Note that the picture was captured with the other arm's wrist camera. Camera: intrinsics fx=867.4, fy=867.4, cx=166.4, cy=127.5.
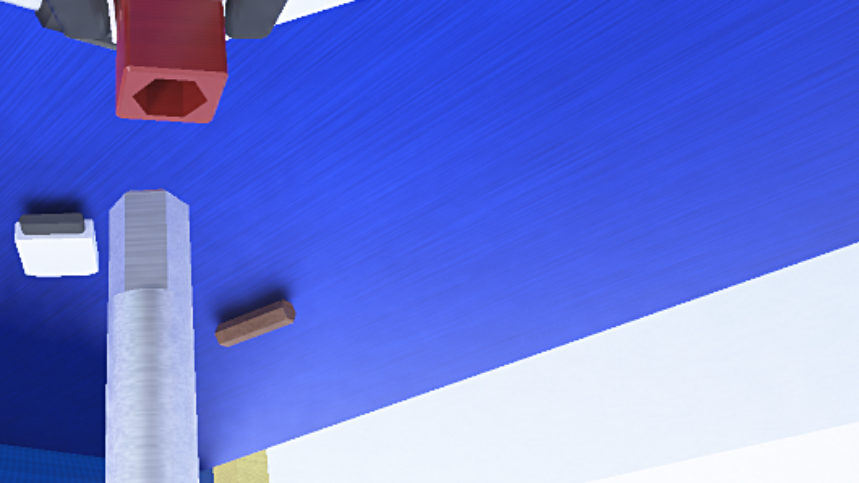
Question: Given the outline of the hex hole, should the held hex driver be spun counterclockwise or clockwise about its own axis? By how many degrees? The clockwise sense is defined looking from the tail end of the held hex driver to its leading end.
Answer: Clockwise, 13°

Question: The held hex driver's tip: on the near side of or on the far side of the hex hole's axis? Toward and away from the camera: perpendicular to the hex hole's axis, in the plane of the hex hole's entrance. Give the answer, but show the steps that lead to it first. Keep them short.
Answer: Leading end at (149, 203), hex hole at (170, 98)
Gap along the axis ≈ 14.9 mm
Pushed straight in, it lands at (147, 75)
Its miss has a component of 23.6 px to the near side
Scale that way ≈ 5.29 px/mm
Offset = 23.6 / 5.29 = 4.5 mm
Answer: Near side

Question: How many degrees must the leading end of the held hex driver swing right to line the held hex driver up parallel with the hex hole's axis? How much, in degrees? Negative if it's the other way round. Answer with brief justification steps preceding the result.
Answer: Leading end at (149, 203)
20 mm back along its center line: (151, 418)
If it were straight, that would be at (151, 419)
The difference has a component of 0.1 px left
At about 12.03 px/mm, that's 0.1 / 12.03 = 0.0 mm
Its tail end leans asin(0.0 / 20) = 0° that way
Answer: 0
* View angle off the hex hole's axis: 57°
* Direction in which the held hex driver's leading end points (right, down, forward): [-0.02, -0.85, 0.53]
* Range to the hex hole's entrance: 9.4 cm
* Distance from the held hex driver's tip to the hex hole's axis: 5.0 mm
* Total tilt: 0°
